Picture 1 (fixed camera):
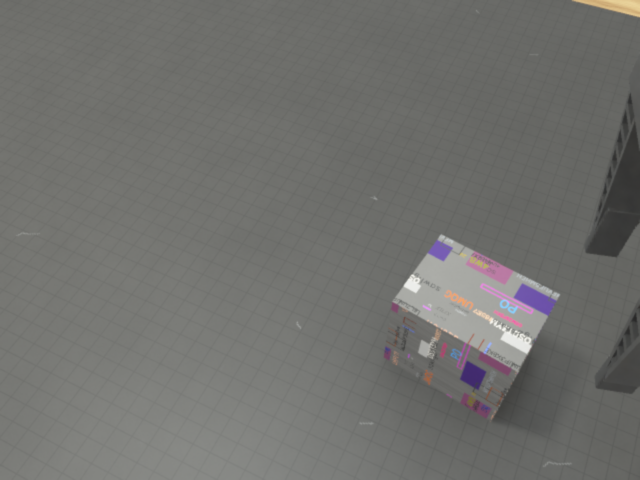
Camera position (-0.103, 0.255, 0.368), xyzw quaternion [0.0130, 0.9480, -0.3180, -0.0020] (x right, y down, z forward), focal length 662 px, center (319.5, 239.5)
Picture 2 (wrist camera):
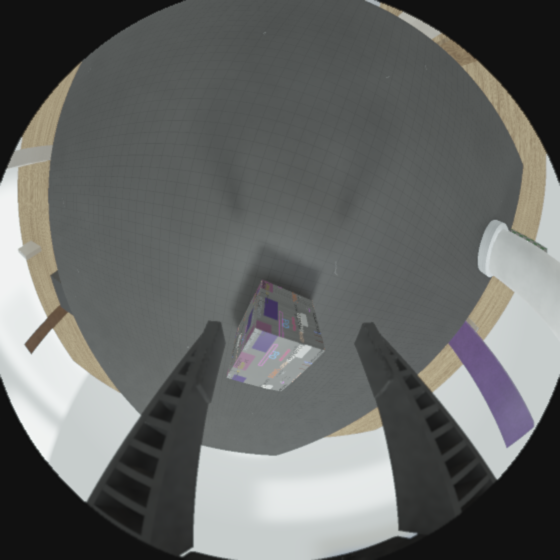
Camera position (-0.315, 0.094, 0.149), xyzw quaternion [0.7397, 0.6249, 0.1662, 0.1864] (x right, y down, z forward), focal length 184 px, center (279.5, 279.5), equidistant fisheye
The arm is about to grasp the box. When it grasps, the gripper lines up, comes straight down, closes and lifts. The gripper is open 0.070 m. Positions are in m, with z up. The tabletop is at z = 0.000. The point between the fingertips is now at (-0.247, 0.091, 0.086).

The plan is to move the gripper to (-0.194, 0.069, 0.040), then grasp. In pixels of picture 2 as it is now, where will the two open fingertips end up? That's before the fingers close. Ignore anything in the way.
(233, 340) and (311, 342)

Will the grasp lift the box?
Yes
